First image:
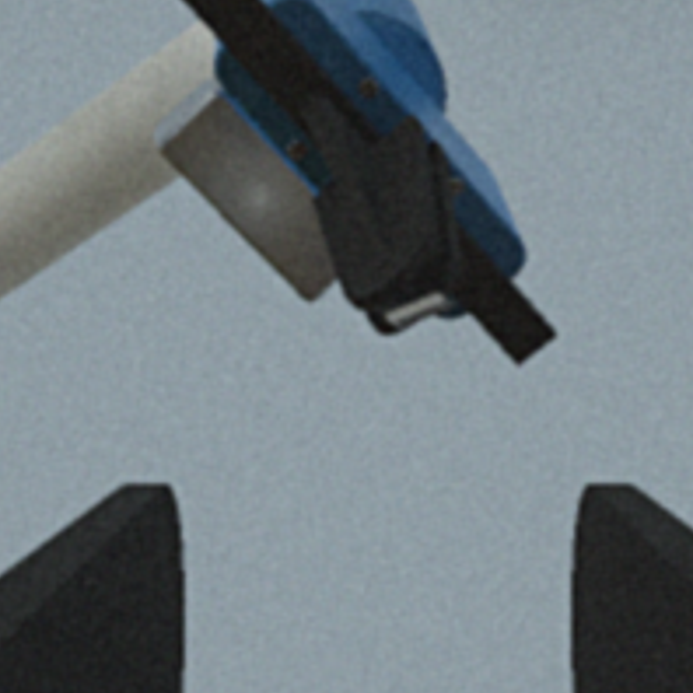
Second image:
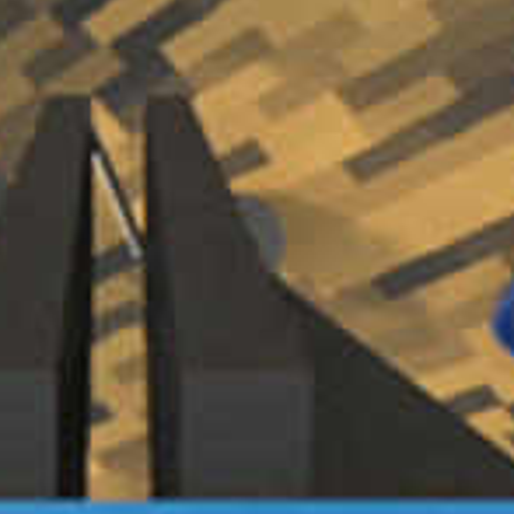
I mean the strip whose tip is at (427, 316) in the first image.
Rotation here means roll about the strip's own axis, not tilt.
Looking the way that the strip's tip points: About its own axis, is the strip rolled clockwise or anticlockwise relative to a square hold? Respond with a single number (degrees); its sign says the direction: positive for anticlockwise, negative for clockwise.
+23.3

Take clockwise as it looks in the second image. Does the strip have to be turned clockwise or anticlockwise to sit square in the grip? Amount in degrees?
clockwise, 23.3 deg
